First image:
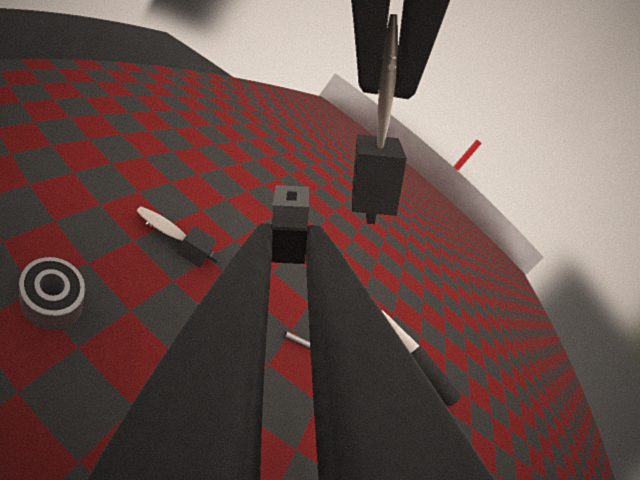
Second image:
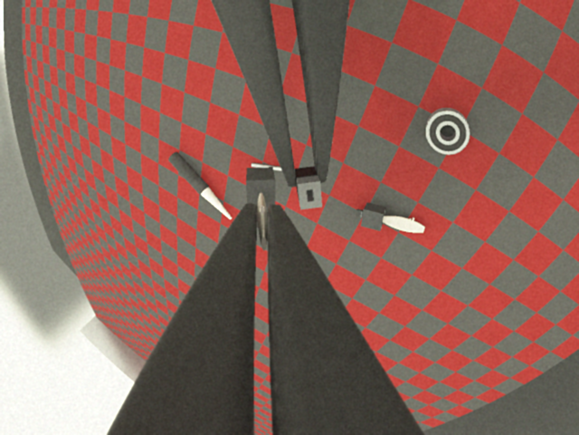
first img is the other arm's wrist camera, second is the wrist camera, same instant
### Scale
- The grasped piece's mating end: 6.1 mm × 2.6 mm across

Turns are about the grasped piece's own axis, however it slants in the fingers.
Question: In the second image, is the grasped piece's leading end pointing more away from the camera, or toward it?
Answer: away
